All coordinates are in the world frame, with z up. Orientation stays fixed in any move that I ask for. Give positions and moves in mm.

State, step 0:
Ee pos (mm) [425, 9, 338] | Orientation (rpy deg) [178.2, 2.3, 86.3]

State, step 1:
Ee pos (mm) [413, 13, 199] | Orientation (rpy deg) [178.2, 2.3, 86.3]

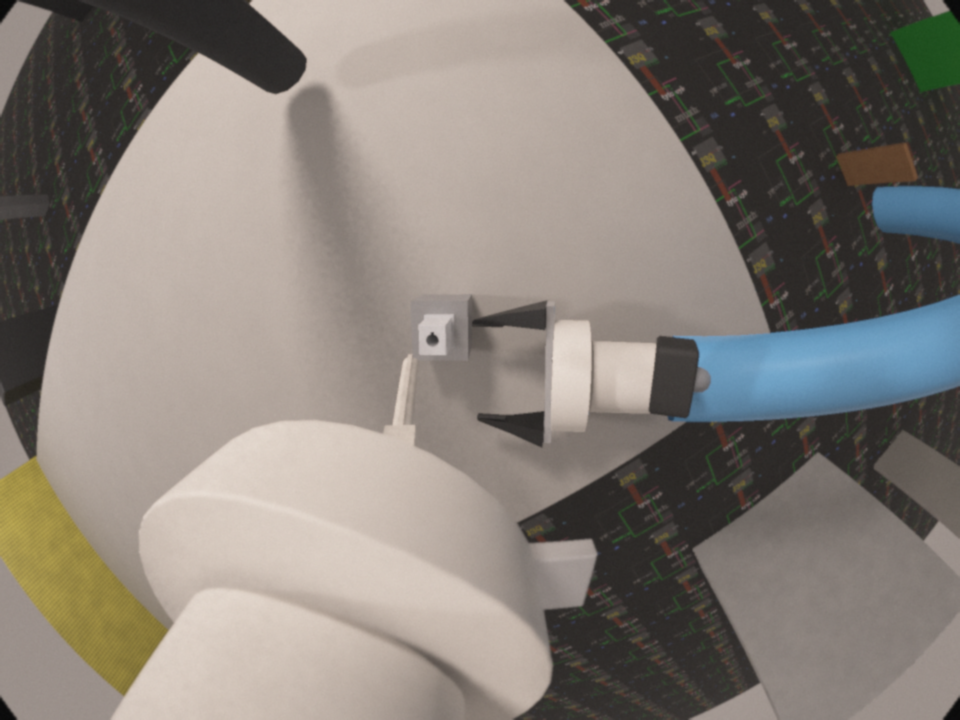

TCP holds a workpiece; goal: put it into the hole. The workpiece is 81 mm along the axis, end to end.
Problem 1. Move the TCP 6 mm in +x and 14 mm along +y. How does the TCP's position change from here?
[6, 14, 0]
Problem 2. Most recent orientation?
[178.2, 2.3, 86.3]
